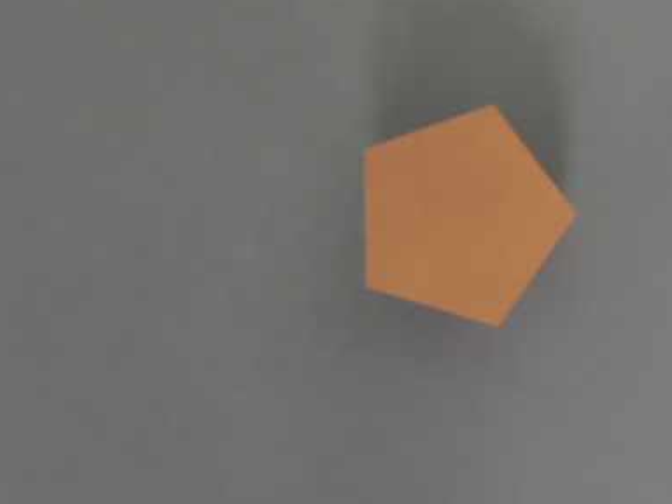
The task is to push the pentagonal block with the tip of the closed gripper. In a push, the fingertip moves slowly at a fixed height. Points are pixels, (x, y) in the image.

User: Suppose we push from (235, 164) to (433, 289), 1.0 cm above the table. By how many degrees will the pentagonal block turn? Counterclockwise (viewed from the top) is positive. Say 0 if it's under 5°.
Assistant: 32
